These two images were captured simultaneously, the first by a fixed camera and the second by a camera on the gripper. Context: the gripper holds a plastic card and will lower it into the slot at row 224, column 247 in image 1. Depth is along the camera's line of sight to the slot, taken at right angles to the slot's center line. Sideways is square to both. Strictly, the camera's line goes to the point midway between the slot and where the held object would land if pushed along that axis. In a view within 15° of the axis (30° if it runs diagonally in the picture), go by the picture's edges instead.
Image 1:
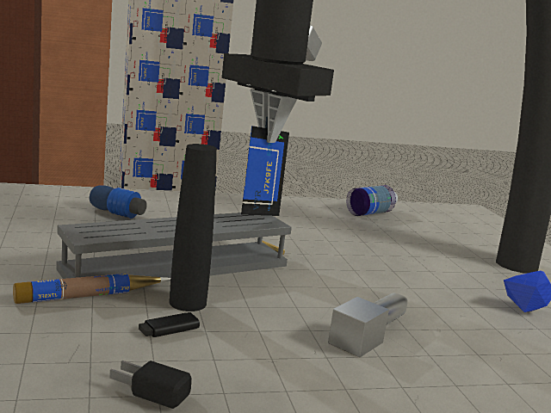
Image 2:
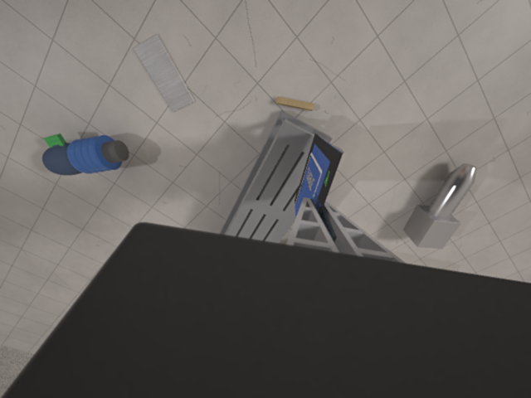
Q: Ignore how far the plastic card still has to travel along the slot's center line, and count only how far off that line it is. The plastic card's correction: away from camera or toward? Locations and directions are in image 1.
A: Toward the camera.
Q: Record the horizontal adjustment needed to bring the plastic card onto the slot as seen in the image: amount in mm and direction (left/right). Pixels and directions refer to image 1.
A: 11.6 mm left
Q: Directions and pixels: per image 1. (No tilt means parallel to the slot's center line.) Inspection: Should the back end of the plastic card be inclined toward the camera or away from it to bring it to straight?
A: The back end should be inclined 13° toward the camera.
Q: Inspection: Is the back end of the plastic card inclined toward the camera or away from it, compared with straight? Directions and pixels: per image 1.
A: The back end is inclined 13° away from the camera.
